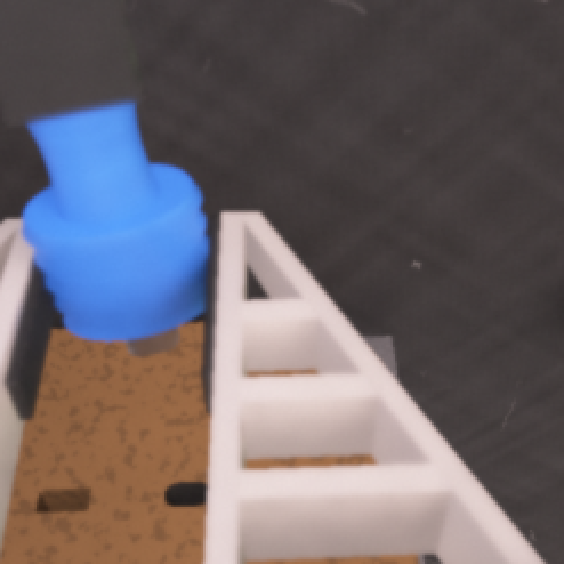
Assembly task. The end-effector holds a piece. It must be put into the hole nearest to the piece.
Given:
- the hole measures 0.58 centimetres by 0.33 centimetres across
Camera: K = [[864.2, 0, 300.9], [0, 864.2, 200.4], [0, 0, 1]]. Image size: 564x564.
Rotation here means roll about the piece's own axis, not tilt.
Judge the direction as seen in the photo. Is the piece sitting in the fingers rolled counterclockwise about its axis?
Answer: yes
